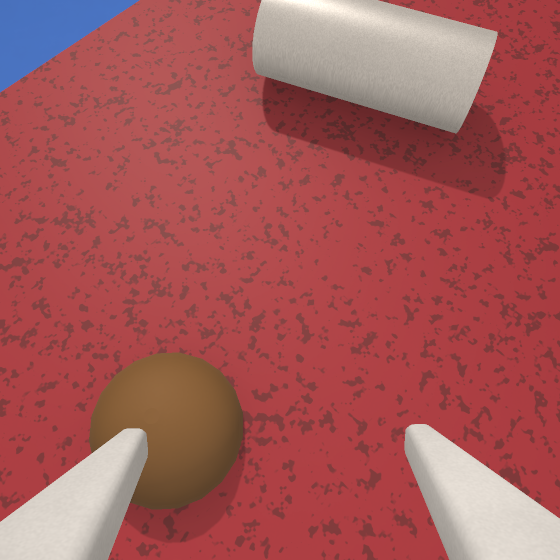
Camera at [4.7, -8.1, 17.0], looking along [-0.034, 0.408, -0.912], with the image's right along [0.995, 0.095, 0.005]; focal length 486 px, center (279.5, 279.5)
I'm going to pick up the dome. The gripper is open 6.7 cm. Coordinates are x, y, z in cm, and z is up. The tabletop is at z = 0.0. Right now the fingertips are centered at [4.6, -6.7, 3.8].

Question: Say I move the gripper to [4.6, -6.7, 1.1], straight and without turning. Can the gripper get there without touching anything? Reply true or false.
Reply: false

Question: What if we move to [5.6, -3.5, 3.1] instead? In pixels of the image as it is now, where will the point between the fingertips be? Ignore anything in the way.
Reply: [320, 335]
